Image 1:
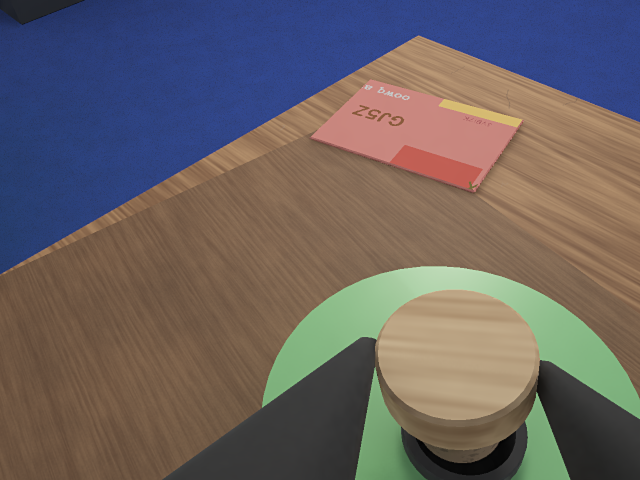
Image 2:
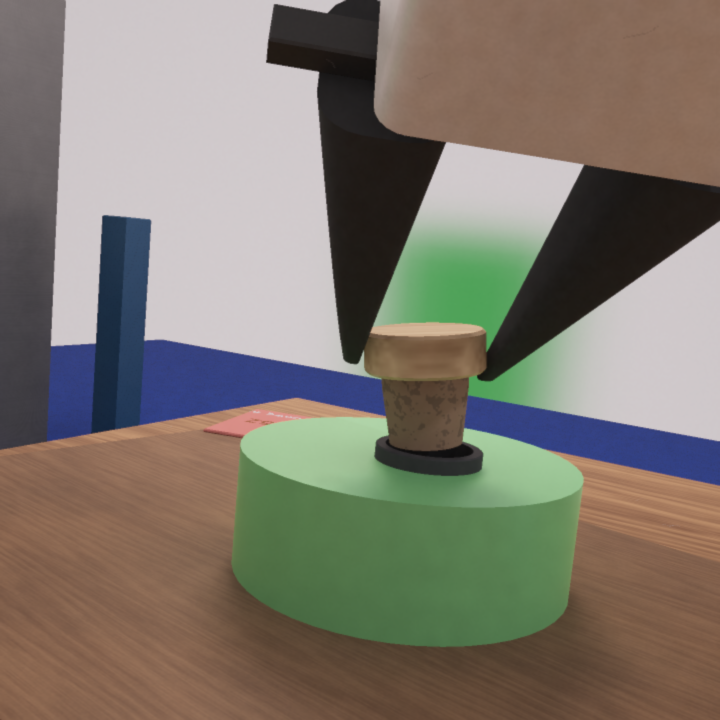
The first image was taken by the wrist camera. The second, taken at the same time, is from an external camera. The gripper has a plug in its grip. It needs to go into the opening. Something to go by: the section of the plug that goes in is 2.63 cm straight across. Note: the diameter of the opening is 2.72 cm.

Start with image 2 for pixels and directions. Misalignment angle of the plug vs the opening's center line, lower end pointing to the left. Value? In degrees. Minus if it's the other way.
-7
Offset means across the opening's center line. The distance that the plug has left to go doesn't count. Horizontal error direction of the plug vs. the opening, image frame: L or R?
L
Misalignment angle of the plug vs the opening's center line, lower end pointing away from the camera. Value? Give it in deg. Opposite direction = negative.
2
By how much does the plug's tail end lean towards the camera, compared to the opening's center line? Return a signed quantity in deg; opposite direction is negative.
2
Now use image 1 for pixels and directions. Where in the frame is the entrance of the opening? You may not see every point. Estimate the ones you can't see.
(463, 425)
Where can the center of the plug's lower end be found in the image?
(459, 422)
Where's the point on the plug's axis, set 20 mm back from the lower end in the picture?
(456, 383)
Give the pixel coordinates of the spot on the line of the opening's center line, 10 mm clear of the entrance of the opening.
(467, 407)
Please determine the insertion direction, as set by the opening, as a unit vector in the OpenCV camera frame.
[0.08, 0.69, 0.72]
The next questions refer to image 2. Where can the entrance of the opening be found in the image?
(429, 446)
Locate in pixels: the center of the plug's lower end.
(425, 441)
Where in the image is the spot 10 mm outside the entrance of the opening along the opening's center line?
(432, 414)
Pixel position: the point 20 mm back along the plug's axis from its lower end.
(425, 377)
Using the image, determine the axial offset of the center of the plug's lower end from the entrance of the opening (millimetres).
1
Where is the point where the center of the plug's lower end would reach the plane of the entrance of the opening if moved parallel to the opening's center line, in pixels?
(425, 446)
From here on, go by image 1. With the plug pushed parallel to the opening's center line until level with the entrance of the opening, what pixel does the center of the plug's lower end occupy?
(458, 424)
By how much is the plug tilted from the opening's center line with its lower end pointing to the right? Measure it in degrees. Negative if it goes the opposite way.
7
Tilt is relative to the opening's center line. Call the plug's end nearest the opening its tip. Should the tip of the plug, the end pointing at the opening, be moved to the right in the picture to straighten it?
No
